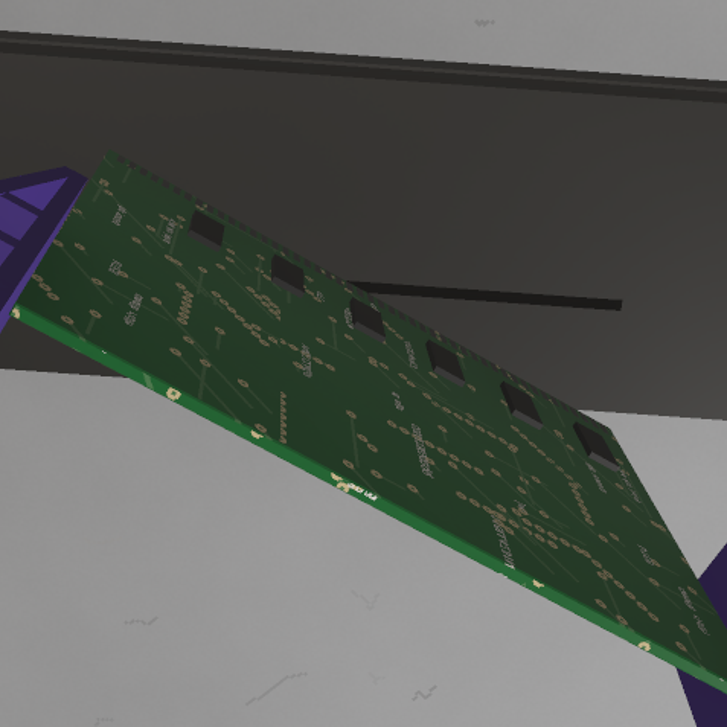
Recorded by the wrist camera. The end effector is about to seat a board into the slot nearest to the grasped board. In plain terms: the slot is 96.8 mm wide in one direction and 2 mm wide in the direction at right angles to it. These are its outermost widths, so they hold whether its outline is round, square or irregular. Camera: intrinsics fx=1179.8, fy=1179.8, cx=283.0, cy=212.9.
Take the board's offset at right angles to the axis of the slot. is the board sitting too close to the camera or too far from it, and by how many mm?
too close to the camera, 0.7 mm

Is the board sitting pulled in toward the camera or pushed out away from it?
Pulled in toward the camera, 0.7 mm.

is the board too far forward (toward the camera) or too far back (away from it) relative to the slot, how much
too far forward, 0.7 mm

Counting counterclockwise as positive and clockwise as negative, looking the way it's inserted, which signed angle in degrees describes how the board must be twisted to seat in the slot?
27°

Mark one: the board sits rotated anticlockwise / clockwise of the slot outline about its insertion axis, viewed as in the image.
clockwise

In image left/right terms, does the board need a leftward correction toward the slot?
Yes
